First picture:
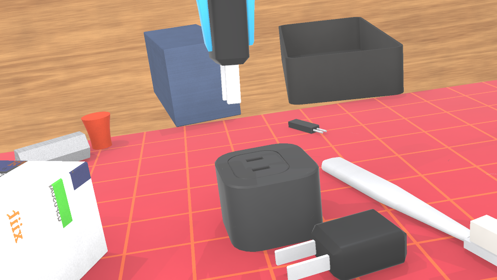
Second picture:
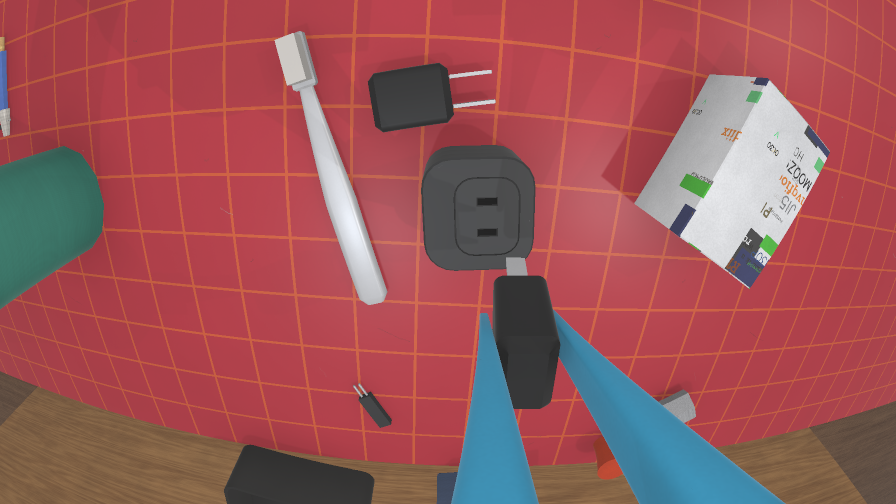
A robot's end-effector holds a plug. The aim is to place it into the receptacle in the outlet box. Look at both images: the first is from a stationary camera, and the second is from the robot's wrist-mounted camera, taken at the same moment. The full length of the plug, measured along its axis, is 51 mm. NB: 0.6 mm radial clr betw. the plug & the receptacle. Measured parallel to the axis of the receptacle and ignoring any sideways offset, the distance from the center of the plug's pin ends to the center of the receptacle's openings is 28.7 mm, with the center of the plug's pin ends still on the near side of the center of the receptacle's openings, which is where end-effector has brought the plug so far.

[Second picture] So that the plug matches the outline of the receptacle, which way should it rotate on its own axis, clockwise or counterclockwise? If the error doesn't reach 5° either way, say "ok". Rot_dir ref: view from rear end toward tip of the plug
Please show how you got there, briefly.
Across its tip, its midline runs from [505, 275] to [523, 275]
Matched to the receptacle, that would run from [505, 275] to [523, 275]
So it's rolled about 0°
Final answer: ok

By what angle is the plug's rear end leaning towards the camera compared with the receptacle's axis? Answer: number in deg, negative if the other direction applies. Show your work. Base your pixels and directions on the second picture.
Tip at [514, 275]
50 mm back along its center line: [525, 380]
If it were straight, that would be at [543, 363]
The difference has a component of 11.6 px farther from the camera
At about 3.11 px/mm, that's 11.6 / 3.11 = 3.7 mm
Its rear end leans asin(3.7 / 50) = 4° that way, so its tip points closer to the camera
Final answer: -4

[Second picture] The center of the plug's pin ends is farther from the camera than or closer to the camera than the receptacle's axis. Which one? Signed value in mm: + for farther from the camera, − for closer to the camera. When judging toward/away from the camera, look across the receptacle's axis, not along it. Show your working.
The second picture: tip at [514, 275], receptacle at [487, 217]
The first picture: tip at [231, 101], receptacle at [257, 163]
Let g be the gap along the axis, d the offset away from the second picture's camera, and s the offset to the right in the second picture
s ≈ 3.0 mm
In the second picture it looks 21.5 mm out along the axis: 0.32 g + 0.95 d - 0.03 s = 21.5
In the first picture it looks 30.5 mm out along the axis: 0.93 g + 0.33 d - 0.18 s = 30.5
Solving: g = 28.7 mm, d = 13.0 mm
Final answer: +13.0

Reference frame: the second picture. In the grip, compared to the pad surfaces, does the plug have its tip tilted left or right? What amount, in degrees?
4° right

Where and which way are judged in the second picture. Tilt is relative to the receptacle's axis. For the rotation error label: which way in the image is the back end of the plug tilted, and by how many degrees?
Left, 6°

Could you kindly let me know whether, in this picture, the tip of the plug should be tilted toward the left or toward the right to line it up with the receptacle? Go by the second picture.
The tip should be tilted toward the left.
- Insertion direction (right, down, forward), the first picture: [0.11, 0.94, 0.33]
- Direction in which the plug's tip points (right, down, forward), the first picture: [0.06, 0.97, 0.22]
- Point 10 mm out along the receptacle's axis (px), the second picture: [489, 225]
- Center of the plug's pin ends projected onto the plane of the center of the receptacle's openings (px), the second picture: [504, 244]
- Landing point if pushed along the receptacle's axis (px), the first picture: [238, 158]
